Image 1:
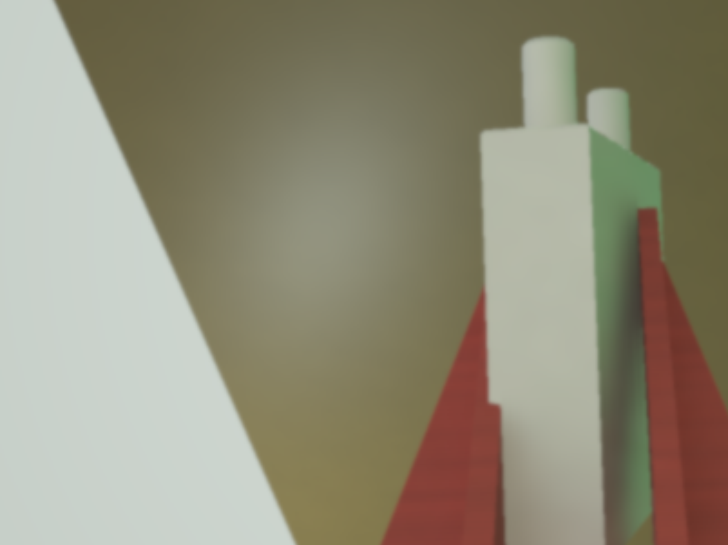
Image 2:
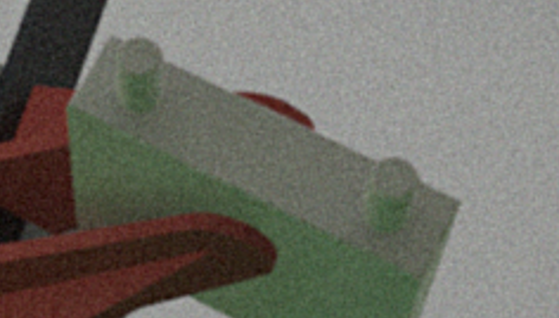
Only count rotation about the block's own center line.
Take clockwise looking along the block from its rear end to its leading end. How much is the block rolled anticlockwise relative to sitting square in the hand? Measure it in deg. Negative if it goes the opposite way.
+11
